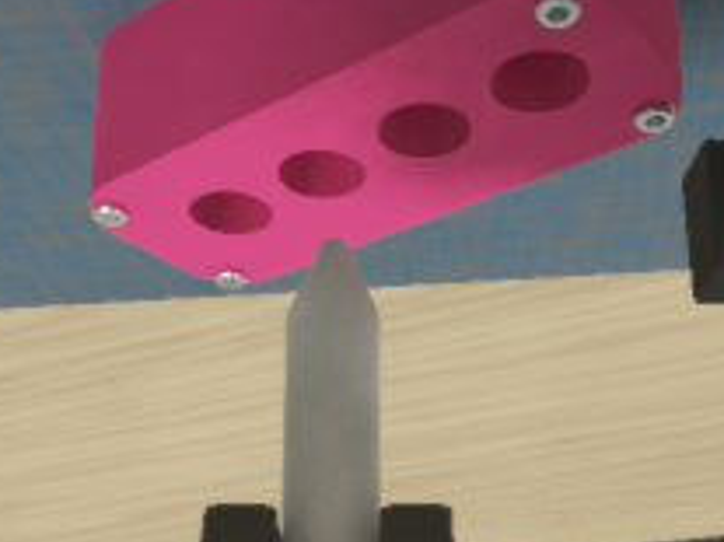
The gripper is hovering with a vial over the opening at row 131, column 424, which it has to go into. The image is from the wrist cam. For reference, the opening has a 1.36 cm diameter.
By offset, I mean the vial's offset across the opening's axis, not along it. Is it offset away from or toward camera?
Toward

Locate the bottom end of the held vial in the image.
(334, 241)

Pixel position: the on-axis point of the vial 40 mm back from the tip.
(330, 527)

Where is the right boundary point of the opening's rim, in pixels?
(471, 132)

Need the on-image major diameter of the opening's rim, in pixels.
95 px

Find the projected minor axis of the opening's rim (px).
55 px

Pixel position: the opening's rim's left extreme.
(376, 131)

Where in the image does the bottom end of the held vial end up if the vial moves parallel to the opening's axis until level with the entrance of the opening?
(336, 109)

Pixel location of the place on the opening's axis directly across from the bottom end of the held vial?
(424, 260)

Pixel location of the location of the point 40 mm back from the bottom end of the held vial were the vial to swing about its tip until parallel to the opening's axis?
(330, 527)

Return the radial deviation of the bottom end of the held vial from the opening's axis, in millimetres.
13.4 mm

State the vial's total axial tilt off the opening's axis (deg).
0.0°
